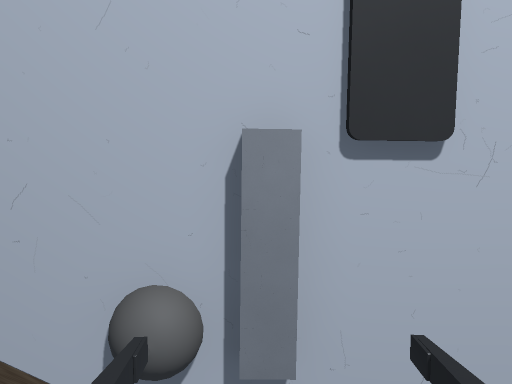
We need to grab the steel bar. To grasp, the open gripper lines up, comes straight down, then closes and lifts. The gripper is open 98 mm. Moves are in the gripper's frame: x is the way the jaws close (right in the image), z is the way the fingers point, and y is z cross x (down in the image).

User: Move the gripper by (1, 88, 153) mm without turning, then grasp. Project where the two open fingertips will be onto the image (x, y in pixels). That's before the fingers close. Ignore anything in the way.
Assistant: (201, 368) and (332, 367)

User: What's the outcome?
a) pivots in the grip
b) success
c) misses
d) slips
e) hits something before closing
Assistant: a
